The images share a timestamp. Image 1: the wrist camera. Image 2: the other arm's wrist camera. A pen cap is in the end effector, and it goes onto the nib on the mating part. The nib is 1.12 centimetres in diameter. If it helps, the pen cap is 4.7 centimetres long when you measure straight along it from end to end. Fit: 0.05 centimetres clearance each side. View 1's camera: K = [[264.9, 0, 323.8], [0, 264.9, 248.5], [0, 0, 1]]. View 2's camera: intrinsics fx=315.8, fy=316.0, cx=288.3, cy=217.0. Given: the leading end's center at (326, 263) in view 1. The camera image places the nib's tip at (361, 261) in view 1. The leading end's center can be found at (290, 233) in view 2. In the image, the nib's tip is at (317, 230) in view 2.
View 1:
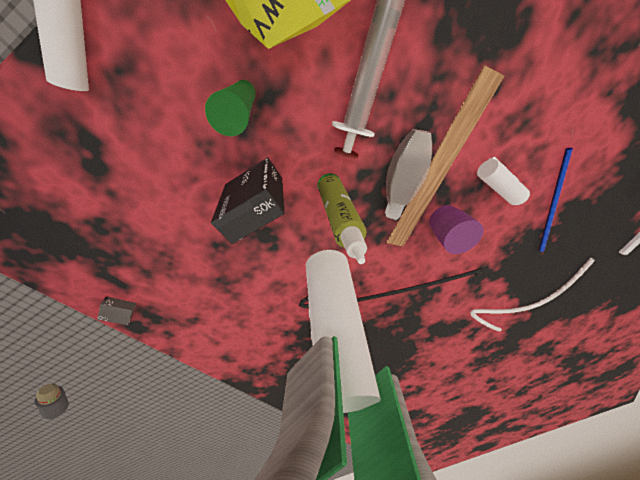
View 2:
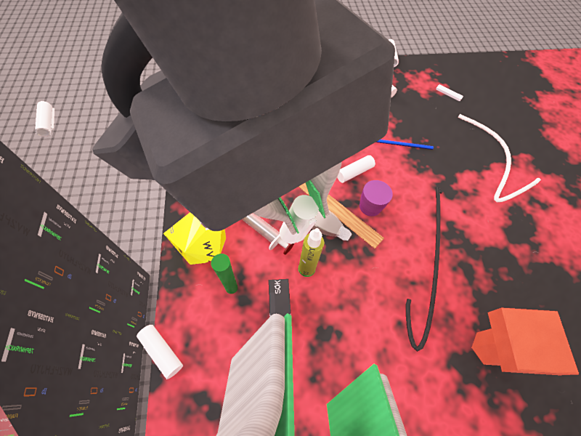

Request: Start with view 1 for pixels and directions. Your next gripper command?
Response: Tilt the pen cap's rear end 4.7 degrees right and 9.5 degrees to the near side, pivoting on its leading end. Move the pen cap 14.2 mm right and 20.3 mm to the far side. Then slide it straight on.
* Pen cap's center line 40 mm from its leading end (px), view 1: (345, 376)
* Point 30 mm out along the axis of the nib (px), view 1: (382, 310)
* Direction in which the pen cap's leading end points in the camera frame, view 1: [-0.12, -0.72, 0.68]
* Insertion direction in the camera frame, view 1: [-0.15, -0.58, 0.80]
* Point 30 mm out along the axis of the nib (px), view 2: (322, 211)
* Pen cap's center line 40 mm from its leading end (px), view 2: (303, 211)
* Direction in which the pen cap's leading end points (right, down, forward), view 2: [-0.19, 0.37, 0.91]
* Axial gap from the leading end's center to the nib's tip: 17.7 mm
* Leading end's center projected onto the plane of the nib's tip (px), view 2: (289, 243)
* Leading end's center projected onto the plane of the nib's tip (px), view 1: (320, 237)

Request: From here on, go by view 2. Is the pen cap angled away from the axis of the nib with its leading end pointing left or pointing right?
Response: Left

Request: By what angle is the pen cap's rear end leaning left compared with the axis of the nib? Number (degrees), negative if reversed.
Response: -9.7
